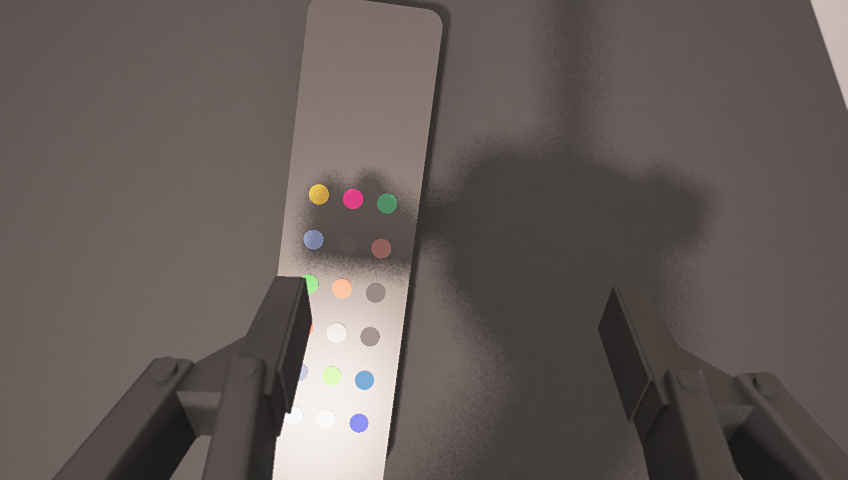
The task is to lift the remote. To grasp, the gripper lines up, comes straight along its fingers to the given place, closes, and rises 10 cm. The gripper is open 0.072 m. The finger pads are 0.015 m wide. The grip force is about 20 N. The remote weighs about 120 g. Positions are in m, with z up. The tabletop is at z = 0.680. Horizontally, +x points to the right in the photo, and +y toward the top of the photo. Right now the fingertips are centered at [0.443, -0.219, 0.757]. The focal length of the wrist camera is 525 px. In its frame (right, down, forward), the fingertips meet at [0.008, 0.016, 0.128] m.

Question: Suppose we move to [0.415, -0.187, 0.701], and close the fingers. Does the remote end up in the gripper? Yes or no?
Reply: Yes
